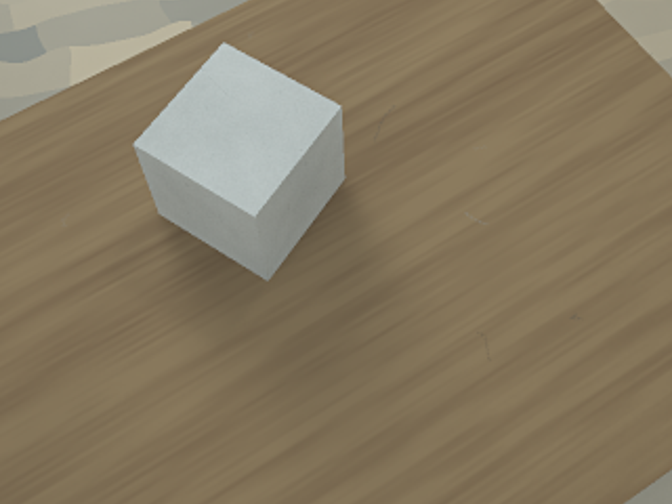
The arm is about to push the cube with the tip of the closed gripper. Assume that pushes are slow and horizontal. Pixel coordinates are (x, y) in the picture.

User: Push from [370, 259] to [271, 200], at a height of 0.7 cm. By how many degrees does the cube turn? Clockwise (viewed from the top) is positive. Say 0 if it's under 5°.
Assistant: 0
